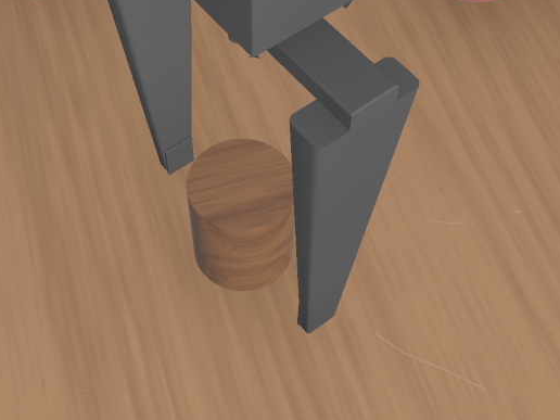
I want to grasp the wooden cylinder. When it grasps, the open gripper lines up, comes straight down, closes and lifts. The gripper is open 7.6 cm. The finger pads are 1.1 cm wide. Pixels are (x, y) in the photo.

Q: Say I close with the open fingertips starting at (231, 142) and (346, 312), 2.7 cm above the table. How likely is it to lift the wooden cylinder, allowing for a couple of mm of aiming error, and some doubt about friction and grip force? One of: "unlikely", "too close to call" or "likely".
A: too close to call
